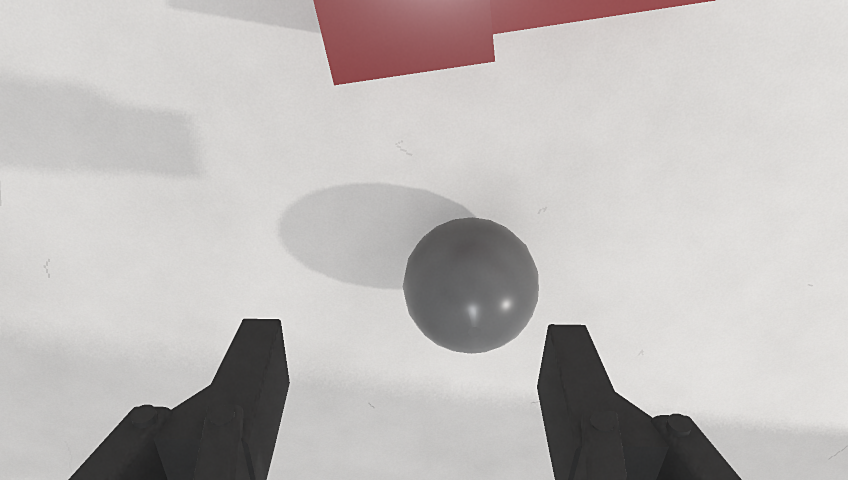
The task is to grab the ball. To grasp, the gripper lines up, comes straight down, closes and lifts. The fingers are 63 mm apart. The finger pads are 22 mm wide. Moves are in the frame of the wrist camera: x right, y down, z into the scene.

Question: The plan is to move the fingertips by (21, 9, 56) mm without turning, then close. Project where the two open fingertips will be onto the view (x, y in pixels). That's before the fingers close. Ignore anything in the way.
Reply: (385, 349) and (573, 352)

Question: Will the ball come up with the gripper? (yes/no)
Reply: no

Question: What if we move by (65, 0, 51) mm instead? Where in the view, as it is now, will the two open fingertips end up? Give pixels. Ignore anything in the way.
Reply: (517, 324) and (709, 328)

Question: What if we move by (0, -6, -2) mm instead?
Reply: (283, 329) and (544, 333)
